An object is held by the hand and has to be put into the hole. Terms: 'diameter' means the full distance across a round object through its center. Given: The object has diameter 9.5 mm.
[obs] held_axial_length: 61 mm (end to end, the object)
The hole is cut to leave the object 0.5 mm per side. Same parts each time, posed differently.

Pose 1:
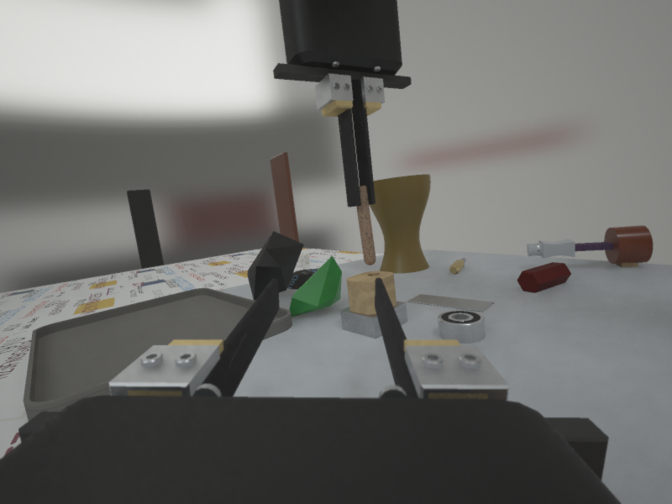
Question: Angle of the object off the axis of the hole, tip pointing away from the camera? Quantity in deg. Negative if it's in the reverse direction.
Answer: +1.3

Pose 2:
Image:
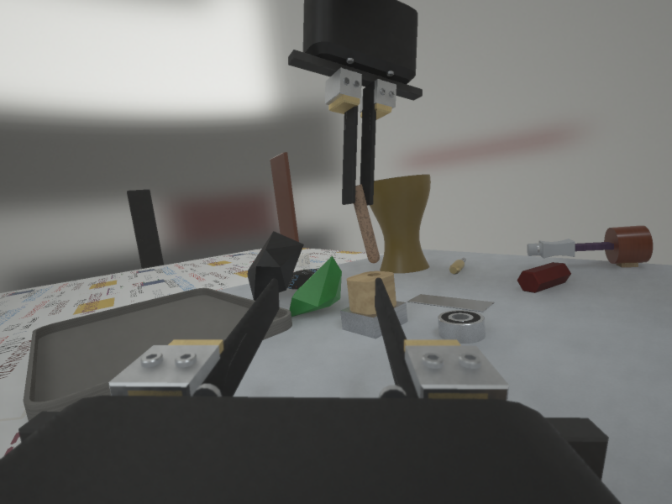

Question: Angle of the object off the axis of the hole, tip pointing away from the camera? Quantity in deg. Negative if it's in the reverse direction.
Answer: +6.0

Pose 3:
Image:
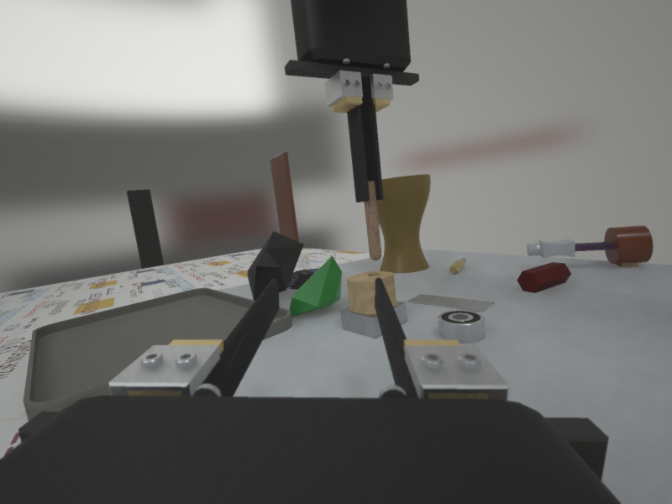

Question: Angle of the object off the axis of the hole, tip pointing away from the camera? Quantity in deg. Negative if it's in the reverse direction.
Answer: -2.5

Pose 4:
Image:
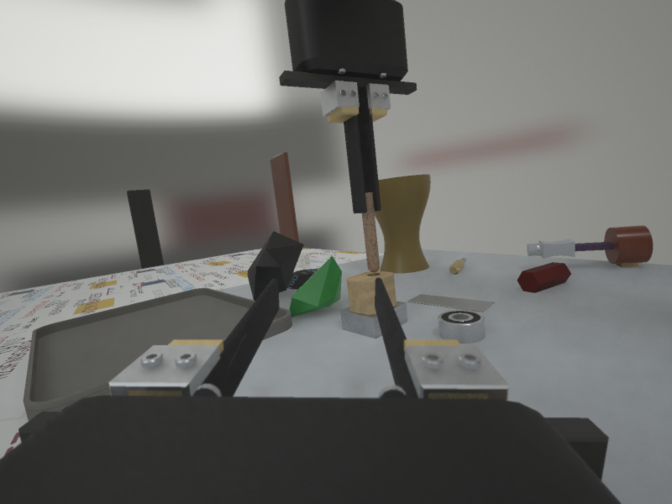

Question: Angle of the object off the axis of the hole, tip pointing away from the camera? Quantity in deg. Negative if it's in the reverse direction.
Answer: 0.0

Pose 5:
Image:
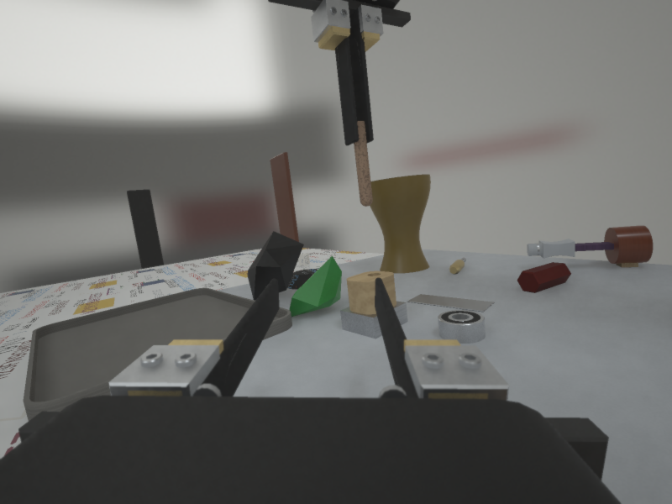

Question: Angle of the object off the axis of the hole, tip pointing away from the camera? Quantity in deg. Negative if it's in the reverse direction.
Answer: +0.1

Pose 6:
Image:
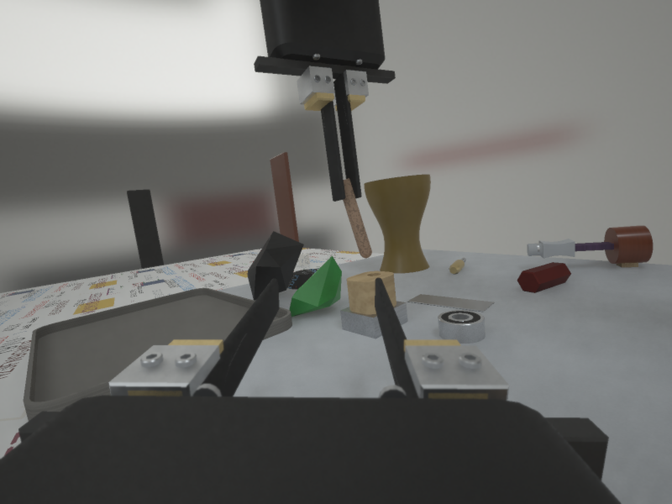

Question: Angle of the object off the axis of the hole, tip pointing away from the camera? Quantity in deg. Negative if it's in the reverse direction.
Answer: -0.4

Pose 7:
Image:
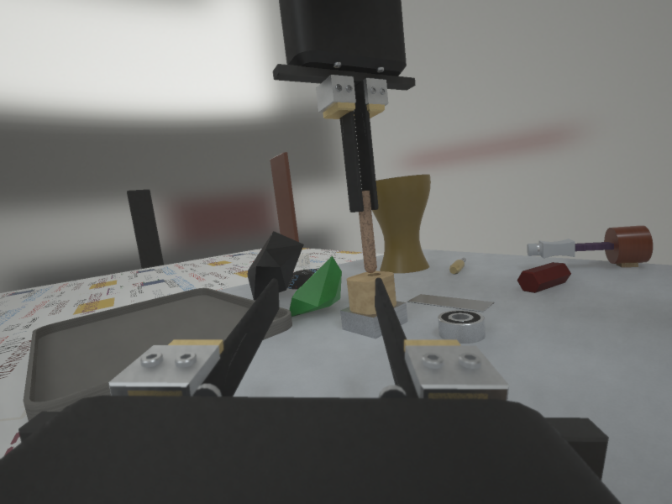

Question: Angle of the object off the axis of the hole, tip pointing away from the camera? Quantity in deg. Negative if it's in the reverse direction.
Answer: 0.0

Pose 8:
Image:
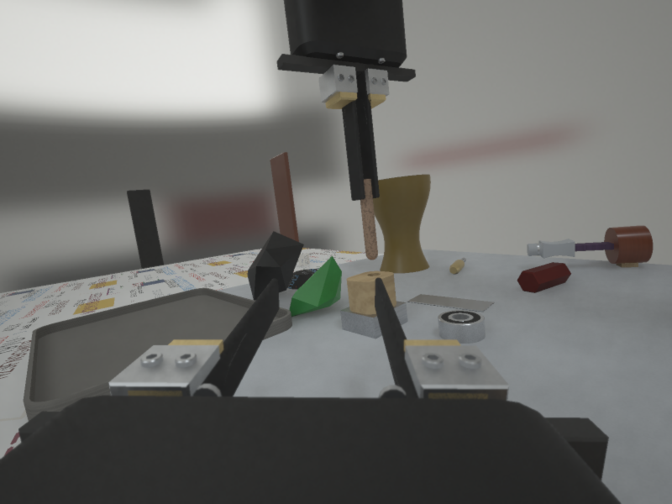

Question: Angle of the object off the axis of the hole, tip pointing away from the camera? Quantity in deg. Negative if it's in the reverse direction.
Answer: 0.0
